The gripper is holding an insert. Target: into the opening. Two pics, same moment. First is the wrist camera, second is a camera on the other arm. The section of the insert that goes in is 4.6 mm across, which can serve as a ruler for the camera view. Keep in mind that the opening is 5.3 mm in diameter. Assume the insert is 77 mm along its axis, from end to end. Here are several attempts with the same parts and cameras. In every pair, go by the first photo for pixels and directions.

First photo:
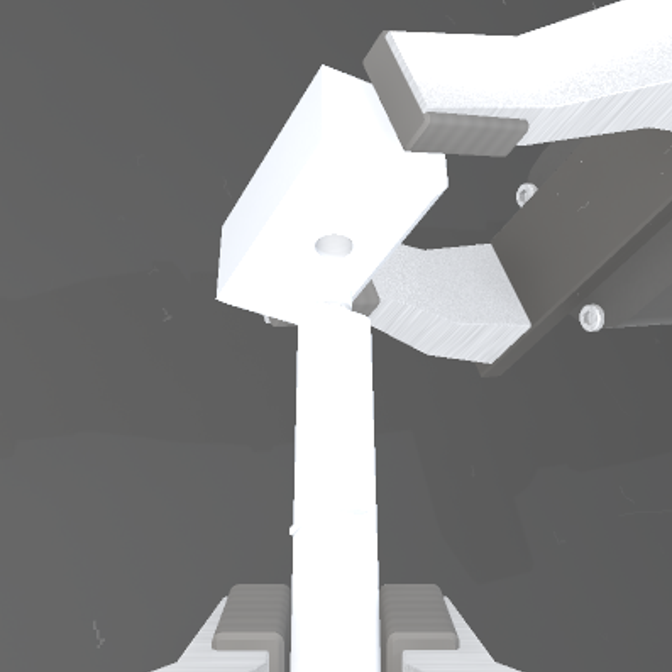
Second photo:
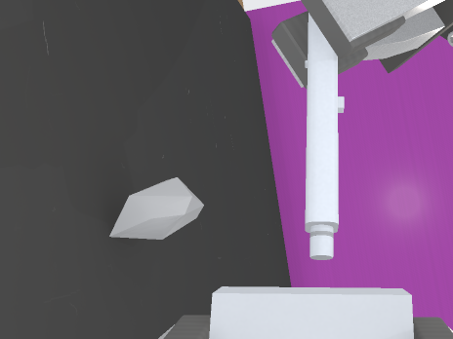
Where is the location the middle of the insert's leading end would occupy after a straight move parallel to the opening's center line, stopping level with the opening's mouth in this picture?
(334, 247)

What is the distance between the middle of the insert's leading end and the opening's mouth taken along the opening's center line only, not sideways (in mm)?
7.1

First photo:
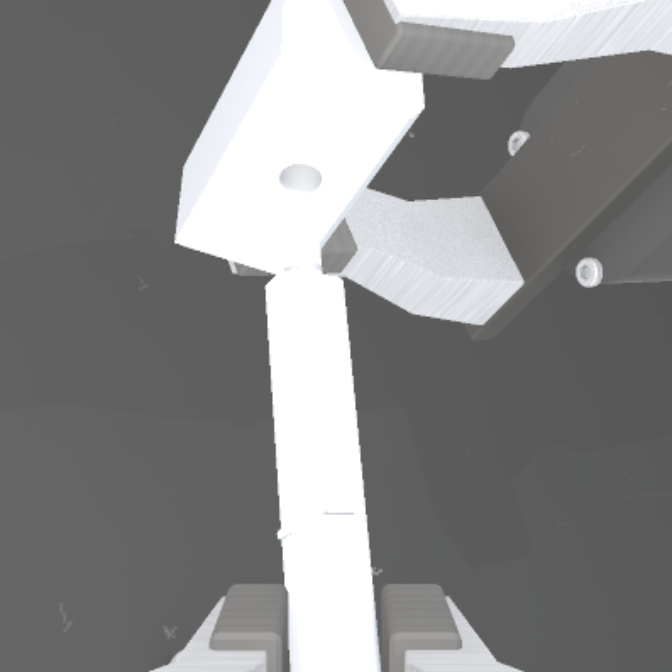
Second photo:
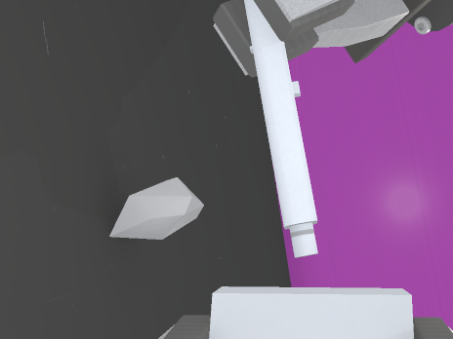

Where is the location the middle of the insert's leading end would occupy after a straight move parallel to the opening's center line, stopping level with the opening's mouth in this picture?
(301, 198)

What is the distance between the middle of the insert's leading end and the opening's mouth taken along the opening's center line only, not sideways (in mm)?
7.1

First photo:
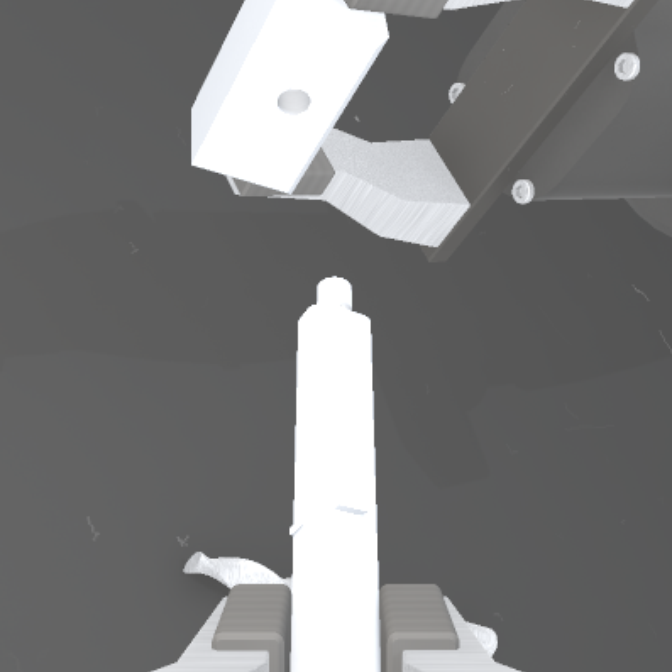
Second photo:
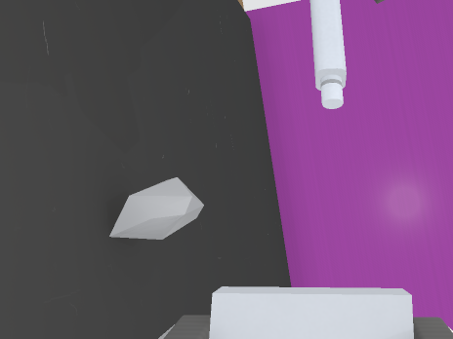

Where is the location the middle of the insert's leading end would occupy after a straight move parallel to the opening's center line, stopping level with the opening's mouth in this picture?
(311, 96)

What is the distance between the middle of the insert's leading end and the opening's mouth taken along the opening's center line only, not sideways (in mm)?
39.9

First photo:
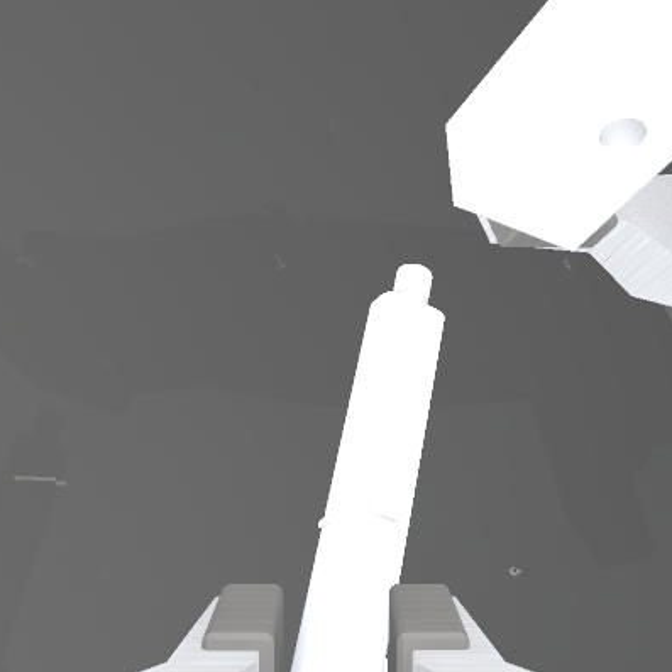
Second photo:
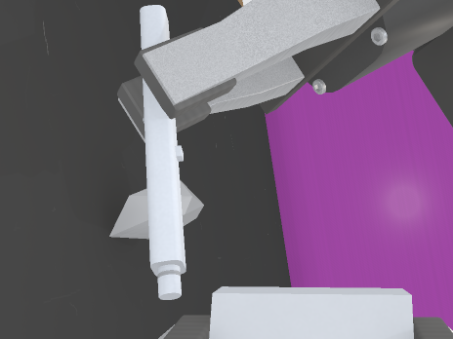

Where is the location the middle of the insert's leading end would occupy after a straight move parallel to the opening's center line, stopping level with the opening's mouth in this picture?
(414, 270)

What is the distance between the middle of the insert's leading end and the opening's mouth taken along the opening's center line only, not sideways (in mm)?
0.6

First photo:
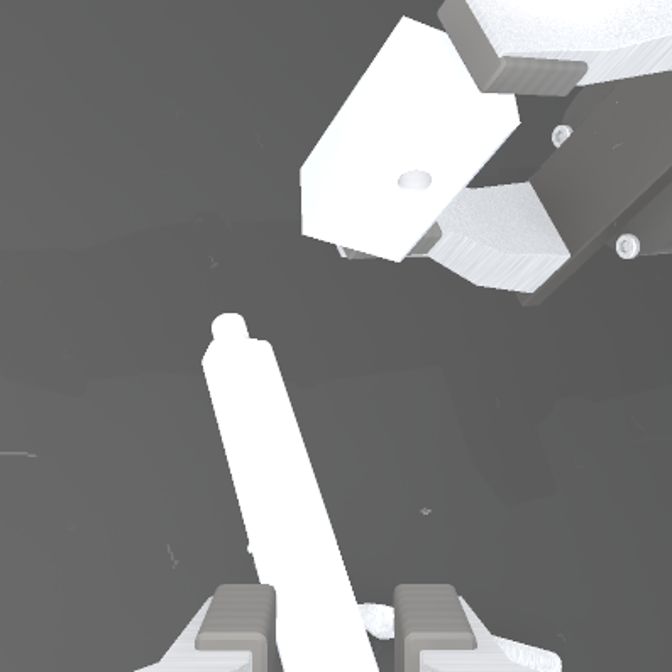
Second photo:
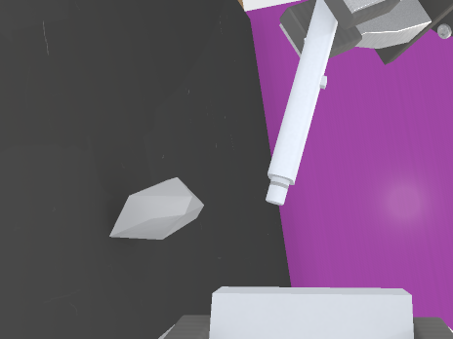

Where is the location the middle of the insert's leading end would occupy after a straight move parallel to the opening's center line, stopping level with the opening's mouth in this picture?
(230, 181)

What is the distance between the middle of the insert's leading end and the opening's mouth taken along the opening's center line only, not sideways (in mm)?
26.5
